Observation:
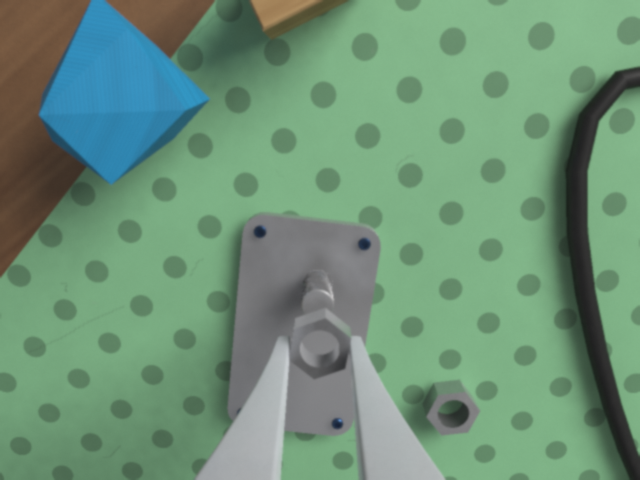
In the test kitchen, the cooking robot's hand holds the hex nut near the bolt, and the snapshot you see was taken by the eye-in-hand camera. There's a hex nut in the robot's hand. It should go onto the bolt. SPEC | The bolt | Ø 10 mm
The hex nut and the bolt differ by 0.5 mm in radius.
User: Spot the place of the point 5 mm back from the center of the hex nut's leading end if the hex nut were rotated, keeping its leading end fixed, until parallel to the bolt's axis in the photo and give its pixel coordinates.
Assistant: [319, 344]
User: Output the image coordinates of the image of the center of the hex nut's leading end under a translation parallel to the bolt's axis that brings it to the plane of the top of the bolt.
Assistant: [319, 330]
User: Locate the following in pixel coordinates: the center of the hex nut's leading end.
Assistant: [319, 337]
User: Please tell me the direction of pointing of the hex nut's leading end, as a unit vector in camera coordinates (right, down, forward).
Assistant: [0.00, -0.23, 0.97]
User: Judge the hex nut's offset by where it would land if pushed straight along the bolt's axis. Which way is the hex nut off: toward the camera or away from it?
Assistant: Away from the camera, 8.1 mm.
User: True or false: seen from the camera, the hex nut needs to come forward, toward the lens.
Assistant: True
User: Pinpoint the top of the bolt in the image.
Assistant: [317, 305]
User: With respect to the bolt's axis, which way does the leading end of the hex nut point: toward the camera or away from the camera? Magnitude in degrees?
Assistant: away, 3 degrees
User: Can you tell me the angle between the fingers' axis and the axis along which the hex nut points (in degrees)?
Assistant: 12 degrees
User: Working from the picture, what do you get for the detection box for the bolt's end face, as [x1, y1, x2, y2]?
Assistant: [301, 290, 333, 320]
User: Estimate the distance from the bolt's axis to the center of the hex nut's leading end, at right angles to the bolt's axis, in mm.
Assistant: 8.1 mm
